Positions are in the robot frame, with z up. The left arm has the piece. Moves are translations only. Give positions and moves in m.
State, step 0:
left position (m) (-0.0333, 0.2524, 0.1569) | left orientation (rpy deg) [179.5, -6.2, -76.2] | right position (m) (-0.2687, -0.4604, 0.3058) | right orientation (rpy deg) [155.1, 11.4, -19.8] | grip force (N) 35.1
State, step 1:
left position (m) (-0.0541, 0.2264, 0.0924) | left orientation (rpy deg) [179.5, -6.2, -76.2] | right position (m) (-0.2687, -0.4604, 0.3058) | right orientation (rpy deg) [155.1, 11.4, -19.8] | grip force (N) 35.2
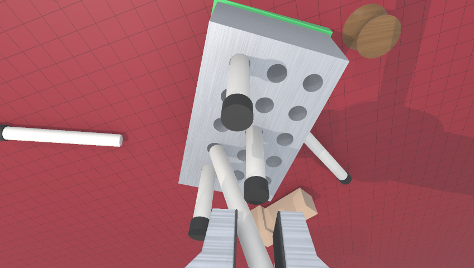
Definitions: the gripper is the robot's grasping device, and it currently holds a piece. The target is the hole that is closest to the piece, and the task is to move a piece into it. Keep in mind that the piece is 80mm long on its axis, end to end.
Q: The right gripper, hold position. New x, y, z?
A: (-0.2687, -0.4604, 0.3058)
